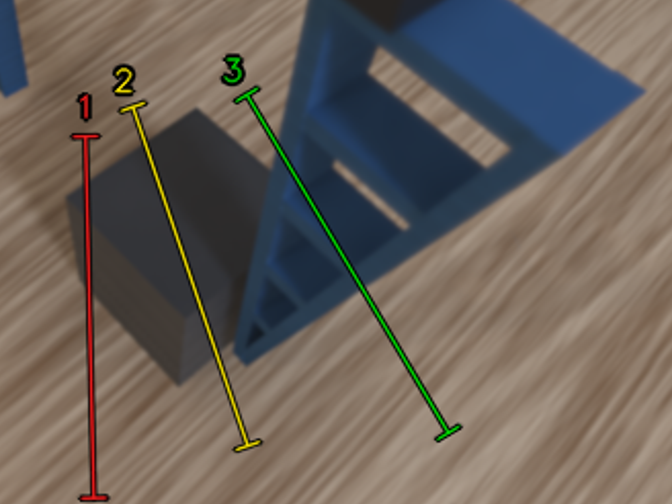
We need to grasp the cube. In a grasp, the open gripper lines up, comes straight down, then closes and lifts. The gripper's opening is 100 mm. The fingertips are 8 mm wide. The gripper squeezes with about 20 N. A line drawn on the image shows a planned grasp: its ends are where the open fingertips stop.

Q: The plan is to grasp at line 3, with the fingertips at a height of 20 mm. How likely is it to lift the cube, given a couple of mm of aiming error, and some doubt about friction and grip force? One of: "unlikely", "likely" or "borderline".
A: unlikely
